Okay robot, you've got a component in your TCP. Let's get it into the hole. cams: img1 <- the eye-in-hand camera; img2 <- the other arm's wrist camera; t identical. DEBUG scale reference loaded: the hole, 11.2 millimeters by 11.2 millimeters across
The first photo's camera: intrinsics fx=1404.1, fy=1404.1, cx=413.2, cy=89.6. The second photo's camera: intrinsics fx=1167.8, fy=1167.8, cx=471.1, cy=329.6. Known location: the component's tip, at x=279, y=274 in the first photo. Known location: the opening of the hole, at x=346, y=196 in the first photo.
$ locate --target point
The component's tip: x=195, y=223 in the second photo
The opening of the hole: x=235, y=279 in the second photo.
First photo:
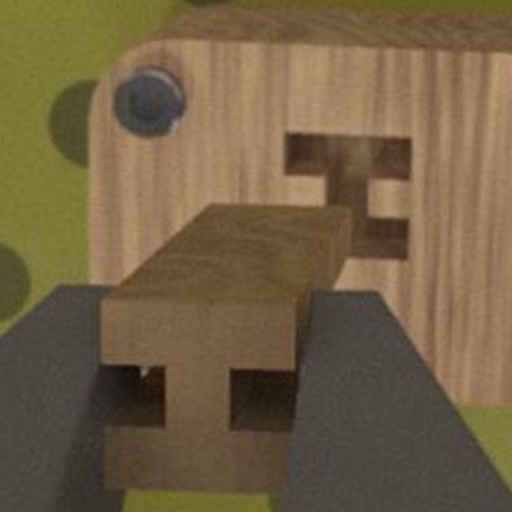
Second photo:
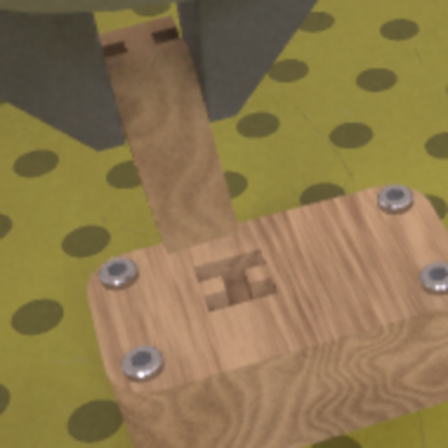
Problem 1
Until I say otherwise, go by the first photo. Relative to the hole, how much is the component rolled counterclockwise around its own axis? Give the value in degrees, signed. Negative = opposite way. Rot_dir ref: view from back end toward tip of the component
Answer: +1.6
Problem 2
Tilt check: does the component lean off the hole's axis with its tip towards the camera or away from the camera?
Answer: away
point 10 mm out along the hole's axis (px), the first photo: x=337, y=230
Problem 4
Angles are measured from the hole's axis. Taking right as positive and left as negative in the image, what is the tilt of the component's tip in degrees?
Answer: 3.5°
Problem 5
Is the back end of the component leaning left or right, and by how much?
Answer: Left, 3.5°
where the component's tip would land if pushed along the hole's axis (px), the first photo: x=300, y=219
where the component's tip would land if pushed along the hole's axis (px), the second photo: x=214, y=295
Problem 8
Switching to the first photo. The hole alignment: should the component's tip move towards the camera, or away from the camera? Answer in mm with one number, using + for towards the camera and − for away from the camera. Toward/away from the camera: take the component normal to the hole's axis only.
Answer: +3.2
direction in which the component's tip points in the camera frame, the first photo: [0.06, -0.10, 0.99]
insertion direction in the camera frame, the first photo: [0.03, -0.19, 0.98]
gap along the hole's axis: 15.1 mm
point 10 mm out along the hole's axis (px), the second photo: x=224, y=233
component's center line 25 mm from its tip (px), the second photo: x=149, y=75
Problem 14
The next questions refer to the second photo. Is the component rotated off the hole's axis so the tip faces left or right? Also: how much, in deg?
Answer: right, 2.5 degrees
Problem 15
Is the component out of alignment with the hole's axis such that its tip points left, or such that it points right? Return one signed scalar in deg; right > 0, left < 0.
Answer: +2.5
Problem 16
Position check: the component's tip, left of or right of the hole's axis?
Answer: left
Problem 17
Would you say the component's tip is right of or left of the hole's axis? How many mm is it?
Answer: left, 3.8 mm
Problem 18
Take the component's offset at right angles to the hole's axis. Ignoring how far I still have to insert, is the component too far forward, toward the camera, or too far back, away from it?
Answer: It's too far forward.
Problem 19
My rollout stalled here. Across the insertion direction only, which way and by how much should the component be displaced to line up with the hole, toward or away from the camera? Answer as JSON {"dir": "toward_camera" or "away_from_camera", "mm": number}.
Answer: {"dir": "away_from_camera", "mm": 2.5}
